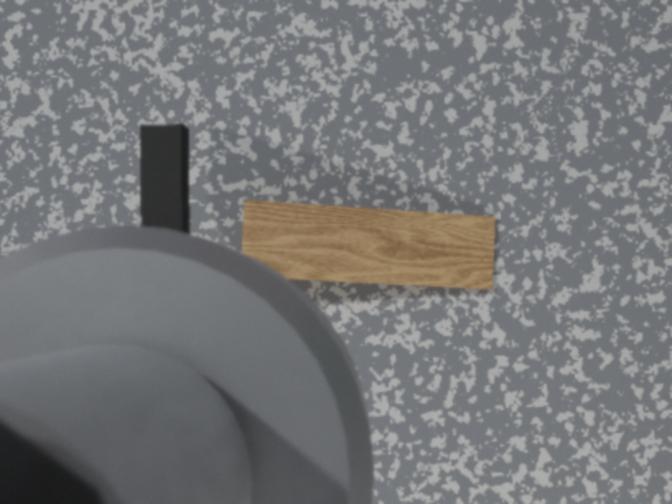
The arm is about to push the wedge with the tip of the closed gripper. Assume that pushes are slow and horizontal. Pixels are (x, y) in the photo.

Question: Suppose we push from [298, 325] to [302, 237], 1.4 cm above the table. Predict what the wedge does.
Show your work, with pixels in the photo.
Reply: In the photo, it goes mostly up.
The center of mass is at [338, 244].
The push's line passes left of the center of mass.
Pushing up, left of the center of mass, turns it clockwise.
Answer: It slides, and turns clockwise by about 20° (seen from above).
